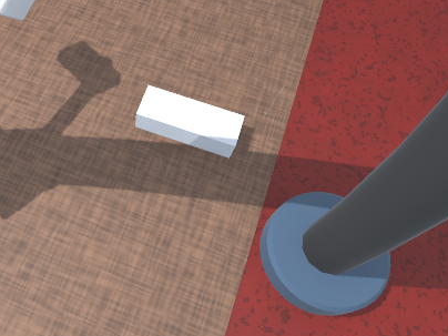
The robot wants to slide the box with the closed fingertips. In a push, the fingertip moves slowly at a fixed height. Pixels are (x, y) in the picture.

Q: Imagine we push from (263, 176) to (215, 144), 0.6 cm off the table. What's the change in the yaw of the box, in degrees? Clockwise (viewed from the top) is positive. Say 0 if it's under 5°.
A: 0
